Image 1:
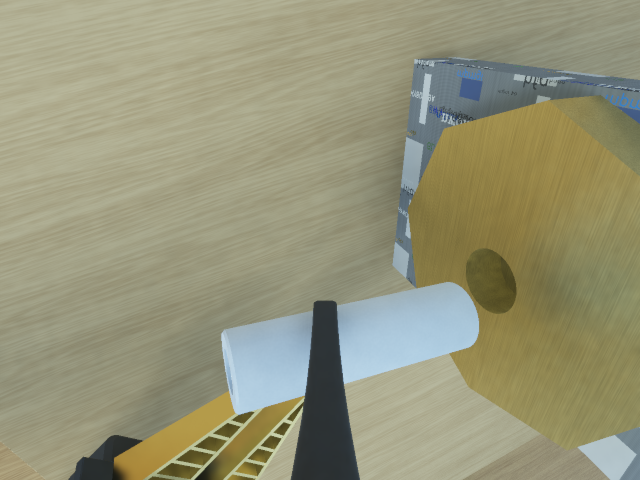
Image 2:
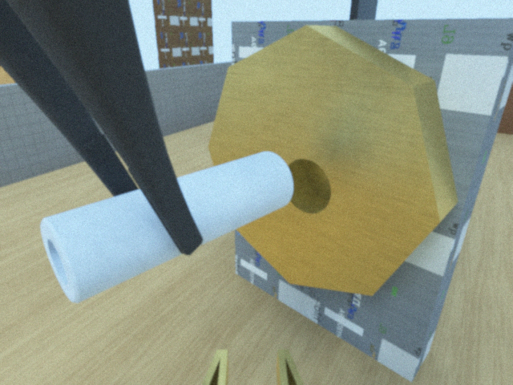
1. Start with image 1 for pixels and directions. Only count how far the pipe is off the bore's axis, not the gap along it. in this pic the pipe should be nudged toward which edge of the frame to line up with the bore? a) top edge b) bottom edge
a
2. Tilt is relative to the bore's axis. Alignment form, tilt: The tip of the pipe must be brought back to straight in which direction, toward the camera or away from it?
The tip must be brought back 2.4° toward the camera.
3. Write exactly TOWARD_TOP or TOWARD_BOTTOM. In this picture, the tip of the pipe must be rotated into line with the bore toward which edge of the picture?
TOWARD_TOP
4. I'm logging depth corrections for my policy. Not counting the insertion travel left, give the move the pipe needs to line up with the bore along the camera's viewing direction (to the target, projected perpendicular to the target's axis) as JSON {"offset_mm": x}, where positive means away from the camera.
{"offset_mm": 9}
